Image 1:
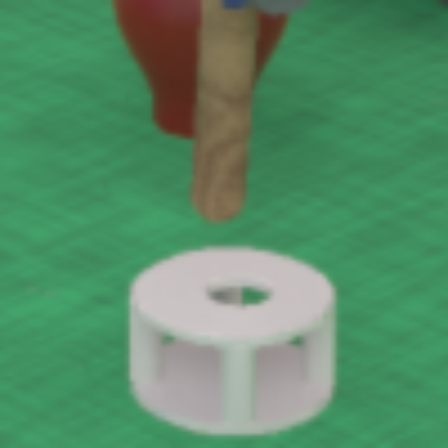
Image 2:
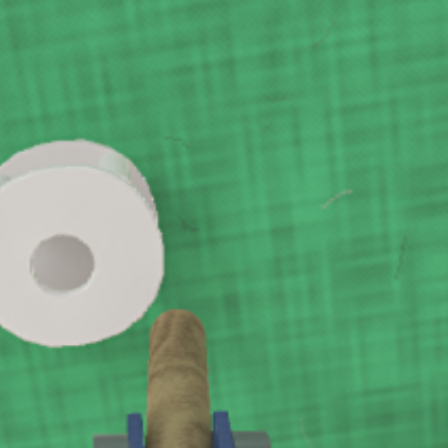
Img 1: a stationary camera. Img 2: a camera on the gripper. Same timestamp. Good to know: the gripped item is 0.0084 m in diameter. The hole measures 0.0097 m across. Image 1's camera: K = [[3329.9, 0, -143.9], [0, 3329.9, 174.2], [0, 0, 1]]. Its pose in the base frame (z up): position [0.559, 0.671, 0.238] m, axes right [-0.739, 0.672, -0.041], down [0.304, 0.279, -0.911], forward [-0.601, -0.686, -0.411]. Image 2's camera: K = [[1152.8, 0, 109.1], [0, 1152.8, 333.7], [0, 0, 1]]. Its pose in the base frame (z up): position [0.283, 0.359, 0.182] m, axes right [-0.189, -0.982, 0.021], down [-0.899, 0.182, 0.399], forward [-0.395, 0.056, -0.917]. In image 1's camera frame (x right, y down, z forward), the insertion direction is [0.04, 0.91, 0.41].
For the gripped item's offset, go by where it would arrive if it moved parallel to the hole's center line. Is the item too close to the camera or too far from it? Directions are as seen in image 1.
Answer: Too far

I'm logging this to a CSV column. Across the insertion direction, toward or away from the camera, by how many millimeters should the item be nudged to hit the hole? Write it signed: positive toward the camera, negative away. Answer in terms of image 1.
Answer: 19.3

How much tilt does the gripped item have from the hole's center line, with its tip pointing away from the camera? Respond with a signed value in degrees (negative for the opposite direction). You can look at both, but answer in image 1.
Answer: +3

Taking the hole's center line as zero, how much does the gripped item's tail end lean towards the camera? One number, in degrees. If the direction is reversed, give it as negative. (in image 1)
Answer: +3

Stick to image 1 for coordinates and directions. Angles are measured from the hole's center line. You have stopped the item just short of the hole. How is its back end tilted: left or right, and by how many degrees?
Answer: Right, 3°

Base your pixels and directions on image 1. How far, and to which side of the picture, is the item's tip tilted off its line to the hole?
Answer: 3° to the left

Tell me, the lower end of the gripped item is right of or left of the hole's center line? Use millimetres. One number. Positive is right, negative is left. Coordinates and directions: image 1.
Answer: -3.5

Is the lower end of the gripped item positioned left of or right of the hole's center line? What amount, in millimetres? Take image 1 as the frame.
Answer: 3.5 mm left
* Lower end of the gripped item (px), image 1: (216, 218)
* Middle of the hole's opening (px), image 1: (239, 290)
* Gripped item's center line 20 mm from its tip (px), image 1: (224, 101)
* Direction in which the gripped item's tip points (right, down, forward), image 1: [-0.01, 0.89, 0.46]
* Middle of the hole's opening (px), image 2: (63, 265)
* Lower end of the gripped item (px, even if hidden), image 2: (177, 325)
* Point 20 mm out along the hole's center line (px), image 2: (61, 316)
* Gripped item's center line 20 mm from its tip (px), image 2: (178, 383)
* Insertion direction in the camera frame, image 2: [-0.02, -0.40, 0.92]
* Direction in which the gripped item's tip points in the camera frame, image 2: [0.05, -0.41, 0.91]
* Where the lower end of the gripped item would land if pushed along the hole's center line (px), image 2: (176, 318)
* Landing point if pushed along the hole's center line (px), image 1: (216, 234)
